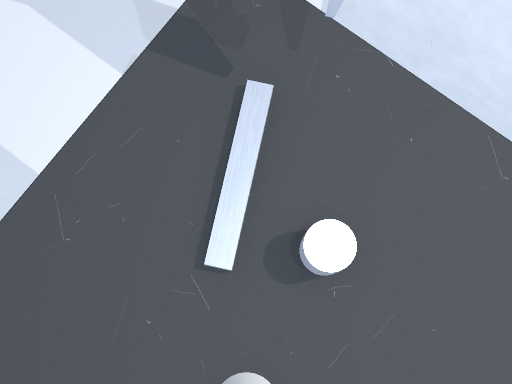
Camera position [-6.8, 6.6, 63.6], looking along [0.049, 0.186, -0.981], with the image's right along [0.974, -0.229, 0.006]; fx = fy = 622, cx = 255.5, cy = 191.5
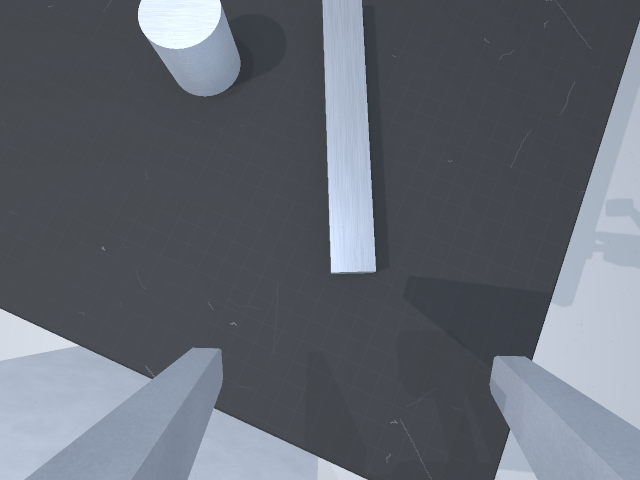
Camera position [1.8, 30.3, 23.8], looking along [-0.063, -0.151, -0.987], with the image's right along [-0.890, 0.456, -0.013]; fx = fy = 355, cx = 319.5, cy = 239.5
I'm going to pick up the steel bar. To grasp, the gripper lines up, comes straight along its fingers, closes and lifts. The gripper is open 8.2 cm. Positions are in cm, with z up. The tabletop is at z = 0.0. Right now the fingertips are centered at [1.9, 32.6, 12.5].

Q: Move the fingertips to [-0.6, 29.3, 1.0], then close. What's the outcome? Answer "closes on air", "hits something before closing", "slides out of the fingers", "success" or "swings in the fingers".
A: swings in the fingers
